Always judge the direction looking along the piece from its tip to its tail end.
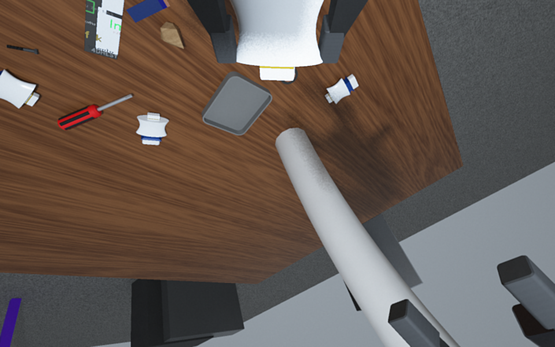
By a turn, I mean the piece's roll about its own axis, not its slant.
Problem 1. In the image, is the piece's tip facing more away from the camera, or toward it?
away
